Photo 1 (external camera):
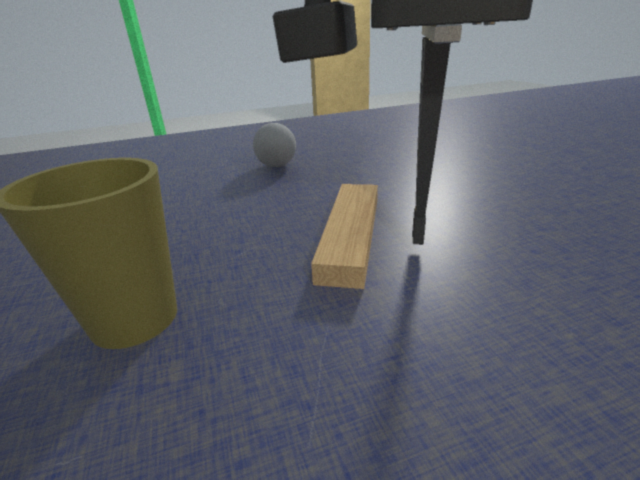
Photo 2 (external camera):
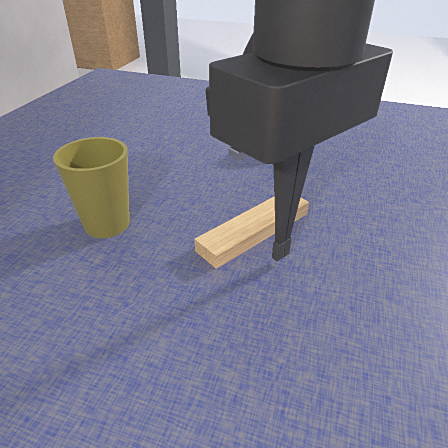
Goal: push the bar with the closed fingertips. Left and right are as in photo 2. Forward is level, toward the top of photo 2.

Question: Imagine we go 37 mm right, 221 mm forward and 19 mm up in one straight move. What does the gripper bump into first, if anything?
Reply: The bar
